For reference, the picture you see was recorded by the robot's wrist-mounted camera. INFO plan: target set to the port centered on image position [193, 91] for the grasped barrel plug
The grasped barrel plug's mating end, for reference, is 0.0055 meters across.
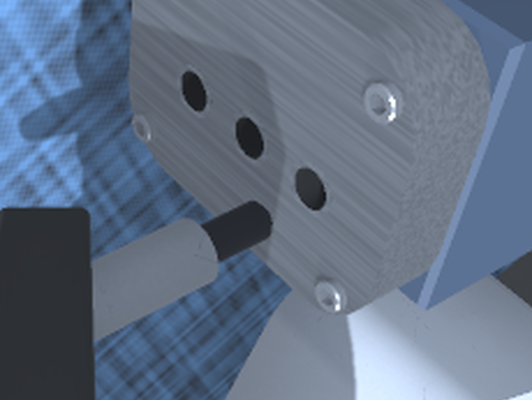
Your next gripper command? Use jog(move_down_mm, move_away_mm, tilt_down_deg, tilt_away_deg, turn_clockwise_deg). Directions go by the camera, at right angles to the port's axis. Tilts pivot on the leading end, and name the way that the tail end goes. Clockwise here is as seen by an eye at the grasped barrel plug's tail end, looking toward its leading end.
jog(-19.3, 12.0, 0, 0, 0)
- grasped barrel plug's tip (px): [262, 217]
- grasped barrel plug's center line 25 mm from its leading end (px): [105, 295]
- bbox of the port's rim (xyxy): [181, 70, 207, 111]
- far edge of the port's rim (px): [184, 97]
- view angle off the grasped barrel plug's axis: 57 degrees
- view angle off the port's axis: 58 degrees
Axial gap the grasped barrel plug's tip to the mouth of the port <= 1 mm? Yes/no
no
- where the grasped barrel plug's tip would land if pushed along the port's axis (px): [294, 202]
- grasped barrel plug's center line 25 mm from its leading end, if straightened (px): [105, 294]
